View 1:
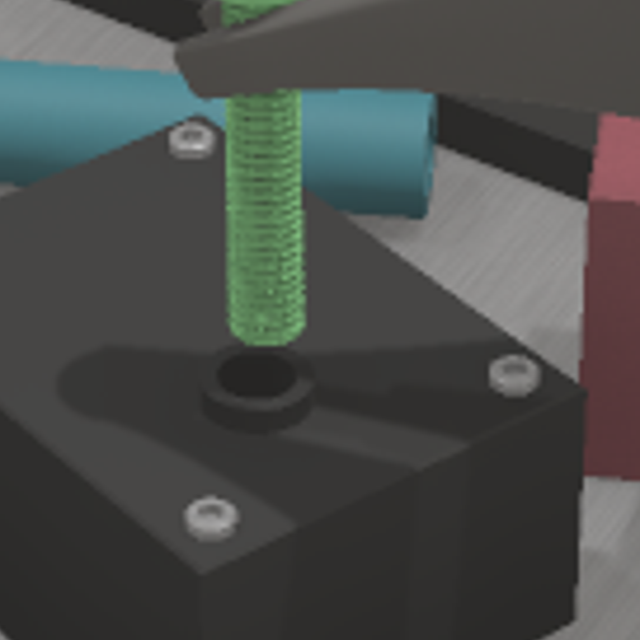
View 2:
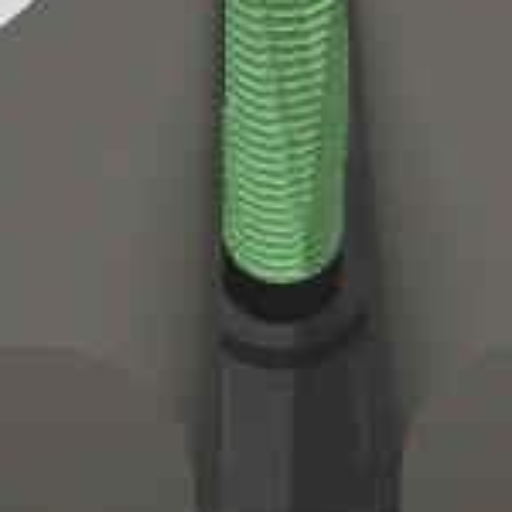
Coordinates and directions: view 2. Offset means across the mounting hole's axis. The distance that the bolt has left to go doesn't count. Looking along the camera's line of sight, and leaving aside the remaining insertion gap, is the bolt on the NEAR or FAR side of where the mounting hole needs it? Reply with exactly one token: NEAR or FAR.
NEAR
